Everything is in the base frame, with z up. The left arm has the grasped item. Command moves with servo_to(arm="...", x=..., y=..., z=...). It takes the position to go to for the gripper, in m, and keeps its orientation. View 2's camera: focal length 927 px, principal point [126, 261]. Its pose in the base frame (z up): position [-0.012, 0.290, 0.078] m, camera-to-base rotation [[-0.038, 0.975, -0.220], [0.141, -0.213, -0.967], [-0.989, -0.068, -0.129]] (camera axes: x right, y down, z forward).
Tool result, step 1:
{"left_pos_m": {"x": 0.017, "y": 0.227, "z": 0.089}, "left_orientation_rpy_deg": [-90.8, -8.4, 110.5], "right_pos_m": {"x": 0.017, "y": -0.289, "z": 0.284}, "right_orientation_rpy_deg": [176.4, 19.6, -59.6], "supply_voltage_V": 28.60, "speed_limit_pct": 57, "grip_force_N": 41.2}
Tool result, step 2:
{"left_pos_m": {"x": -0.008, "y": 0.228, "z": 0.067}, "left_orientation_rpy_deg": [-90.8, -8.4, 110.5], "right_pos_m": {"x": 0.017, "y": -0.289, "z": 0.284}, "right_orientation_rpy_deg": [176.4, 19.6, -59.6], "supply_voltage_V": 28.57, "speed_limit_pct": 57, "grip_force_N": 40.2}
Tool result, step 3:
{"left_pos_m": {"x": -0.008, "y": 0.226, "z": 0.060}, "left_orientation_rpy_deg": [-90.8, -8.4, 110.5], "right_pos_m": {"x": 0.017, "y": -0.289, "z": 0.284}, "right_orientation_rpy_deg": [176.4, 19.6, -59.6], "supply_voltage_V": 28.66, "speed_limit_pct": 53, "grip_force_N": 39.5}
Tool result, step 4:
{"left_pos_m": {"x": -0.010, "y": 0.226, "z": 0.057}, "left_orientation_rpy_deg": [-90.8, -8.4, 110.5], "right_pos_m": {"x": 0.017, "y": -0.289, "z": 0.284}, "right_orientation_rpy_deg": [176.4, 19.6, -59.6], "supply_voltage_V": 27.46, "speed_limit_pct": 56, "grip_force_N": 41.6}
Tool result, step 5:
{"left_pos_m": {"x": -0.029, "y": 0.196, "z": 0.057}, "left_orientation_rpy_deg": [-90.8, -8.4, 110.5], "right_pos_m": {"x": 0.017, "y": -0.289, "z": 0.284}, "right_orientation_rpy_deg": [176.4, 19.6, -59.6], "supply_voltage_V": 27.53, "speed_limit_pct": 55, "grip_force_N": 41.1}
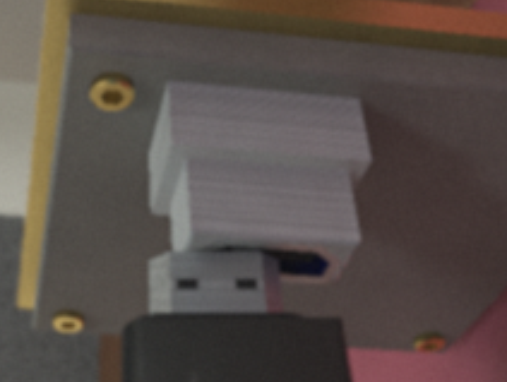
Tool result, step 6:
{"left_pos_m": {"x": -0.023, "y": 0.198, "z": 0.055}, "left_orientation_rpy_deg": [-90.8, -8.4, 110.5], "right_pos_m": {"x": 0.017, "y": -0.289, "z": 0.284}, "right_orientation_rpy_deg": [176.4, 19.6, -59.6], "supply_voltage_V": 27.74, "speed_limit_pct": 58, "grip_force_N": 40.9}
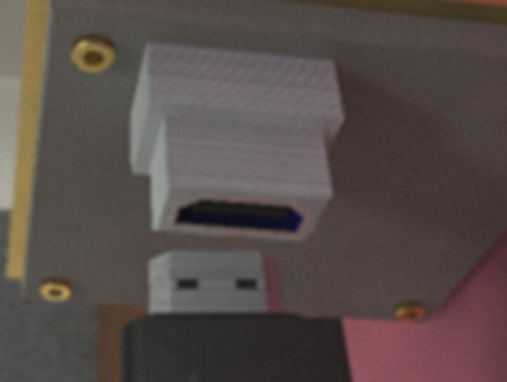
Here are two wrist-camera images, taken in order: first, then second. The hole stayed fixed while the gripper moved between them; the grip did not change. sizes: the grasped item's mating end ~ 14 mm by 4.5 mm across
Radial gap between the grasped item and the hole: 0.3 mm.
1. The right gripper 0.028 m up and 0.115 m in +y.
servo_to(arm="right", x=0.017, y=-0.174, z=0.312)

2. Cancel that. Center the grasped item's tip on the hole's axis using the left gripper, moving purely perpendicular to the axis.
servo_to(arm="left", x=-0.023, y=0.198, z=0.051)

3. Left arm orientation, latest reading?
[-90.8, -8.4, 110.5]

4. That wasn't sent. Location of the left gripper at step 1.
{"x": 0.017, "y": 0.227, "z": 0.089}
